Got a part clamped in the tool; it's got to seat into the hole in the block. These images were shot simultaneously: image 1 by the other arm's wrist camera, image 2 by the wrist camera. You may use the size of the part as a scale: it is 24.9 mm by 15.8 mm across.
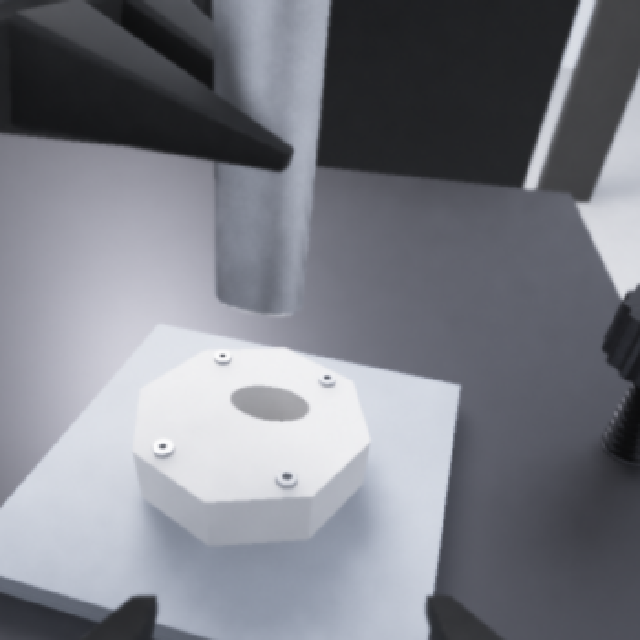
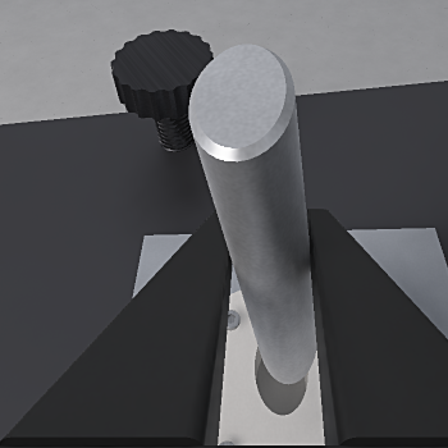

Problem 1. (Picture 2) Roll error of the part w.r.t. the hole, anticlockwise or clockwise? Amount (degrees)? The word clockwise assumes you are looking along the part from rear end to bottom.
Clockwise, 2 degrees

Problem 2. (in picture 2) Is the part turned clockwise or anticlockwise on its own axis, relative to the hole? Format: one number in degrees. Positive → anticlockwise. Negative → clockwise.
-2

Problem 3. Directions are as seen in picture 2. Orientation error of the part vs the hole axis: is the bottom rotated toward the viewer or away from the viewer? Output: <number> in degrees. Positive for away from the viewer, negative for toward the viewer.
1

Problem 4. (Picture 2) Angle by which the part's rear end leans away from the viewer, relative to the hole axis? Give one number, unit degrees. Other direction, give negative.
-1

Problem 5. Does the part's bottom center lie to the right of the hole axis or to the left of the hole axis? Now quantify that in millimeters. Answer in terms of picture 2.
Right, 2 mm

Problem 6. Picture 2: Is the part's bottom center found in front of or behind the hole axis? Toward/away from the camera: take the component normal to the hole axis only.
In front

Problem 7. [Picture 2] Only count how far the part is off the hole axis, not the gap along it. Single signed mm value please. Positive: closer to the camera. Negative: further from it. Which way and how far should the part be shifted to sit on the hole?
-4

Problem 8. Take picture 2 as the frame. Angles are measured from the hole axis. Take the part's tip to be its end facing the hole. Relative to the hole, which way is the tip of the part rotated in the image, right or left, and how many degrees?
Right, 6 degrees

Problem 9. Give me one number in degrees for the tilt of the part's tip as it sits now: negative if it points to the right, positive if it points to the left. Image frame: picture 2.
-6°

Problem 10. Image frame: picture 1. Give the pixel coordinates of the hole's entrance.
(269, 402)

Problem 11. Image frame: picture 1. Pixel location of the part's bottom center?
(258, 303)

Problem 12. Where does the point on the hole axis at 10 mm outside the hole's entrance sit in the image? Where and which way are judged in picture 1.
(270, 377)

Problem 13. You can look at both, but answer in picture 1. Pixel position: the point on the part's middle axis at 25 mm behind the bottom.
(262, 210)

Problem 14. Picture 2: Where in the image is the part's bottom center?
(288, 332)

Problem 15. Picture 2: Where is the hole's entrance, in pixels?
(281, 366)

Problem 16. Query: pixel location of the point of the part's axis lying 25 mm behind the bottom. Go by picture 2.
(279, 288)

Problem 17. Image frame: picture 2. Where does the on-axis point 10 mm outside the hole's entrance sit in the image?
(281, 354)

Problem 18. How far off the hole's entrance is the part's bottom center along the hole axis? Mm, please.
35 mm

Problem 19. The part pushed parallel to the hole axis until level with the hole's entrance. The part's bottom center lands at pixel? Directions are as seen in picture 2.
(285, 379)

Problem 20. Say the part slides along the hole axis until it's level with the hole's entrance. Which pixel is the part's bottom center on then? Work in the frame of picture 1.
(257, 402)
